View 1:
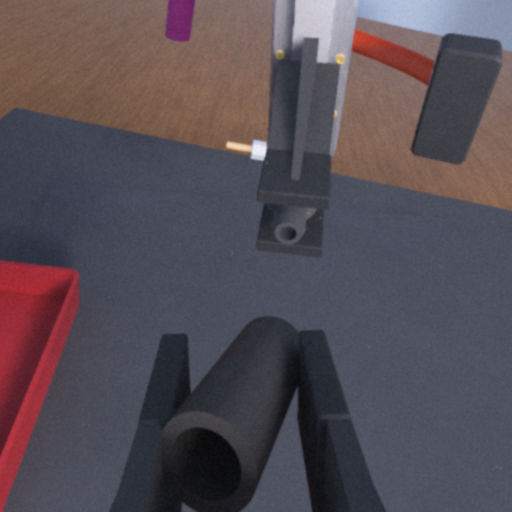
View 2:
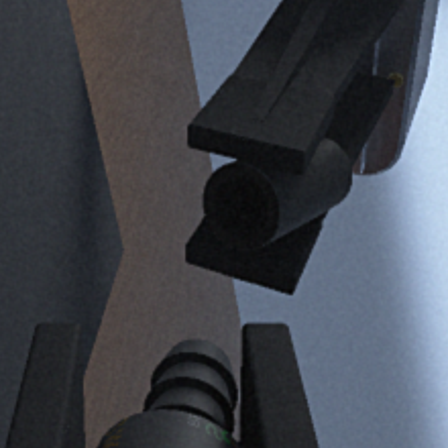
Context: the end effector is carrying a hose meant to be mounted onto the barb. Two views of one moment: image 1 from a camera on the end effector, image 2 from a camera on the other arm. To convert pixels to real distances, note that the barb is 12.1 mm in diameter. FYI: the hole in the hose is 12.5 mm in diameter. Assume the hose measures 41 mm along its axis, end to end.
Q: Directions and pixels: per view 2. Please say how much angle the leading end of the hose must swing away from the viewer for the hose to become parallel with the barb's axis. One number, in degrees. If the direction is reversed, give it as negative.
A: 8
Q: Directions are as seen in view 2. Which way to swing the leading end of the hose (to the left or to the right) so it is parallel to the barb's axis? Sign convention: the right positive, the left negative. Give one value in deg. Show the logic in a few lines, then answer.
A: Leading end at [240, 206]
30 mm back along its center line: [299, 180]
If it were straight, that would be at [250, 149]
The difference has a component of 53.4 px to the right
At about 4.3 px/mm, that's 53.4 / 4.3 = 12.4 mm
Its rear end leans asin(12.4 / 30) = 24° that way, so its leading end points to the left
Answer: 24
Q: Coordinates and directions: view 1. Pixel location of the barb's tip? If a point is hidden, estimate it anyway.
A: [288, 233]
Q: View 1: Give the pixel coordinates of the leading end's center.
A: [272, 350]
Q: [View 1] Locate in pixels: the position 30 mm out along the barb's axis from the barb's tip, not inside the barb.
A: [280, 294]
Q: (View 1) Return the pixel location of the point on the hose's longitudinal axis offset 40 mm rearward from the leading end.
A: [208, 458]
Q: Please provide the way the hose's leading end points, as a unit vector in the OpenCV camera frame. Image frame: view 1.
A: [0.31, -0.09, 0.95]
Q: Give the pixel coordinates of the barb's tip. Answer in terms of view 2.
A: [198, 368]
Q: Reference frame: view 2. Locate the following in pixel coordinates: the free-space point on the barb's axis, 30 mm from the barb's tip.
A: [221, 258]
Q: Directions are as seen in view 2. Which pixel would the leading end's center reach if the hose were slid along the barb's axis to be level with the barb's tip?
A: [209, 370]
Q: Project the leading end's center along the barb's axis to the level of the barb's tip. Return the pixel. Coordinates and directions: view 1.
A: [288, 229]
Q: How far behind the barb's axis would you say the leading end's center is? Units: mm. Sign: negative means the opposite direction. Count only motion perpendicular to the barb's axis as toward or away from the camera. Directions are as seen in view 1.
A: -1.6
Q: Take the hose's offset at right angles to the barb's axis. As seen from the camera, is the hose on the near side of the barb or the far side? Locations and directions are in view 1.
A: near
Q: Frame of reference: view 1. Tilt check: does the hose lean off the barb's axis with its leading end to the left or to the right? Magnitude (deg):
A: right, 12°
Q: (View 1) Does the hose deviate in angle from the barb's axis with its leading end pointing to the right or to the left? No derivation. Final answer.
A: right
